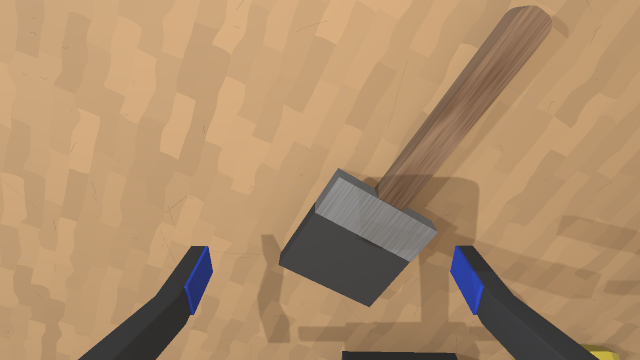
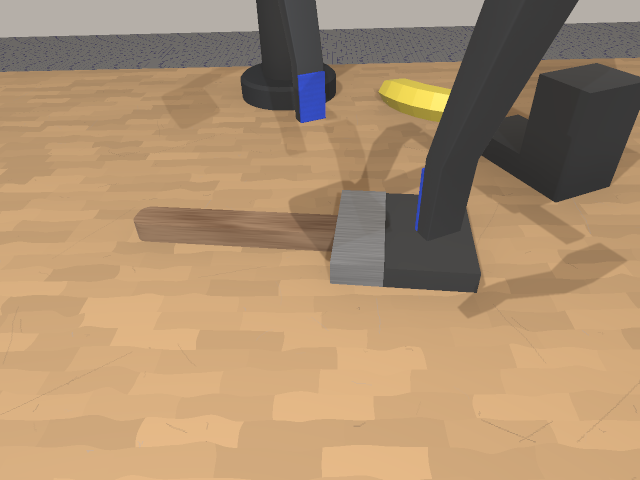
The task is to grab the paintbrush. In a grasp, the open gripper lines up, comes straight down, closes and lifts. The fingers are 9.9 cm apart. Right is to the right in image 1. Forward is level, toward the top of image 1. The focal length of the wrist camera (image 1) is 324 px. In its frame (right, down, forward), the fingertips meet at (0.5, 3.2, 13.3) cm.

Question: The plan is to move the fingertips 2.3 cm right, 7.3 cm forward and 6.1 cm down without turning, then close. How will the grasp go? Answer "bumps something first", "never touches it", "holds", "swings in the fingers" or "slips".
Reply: bumps something first
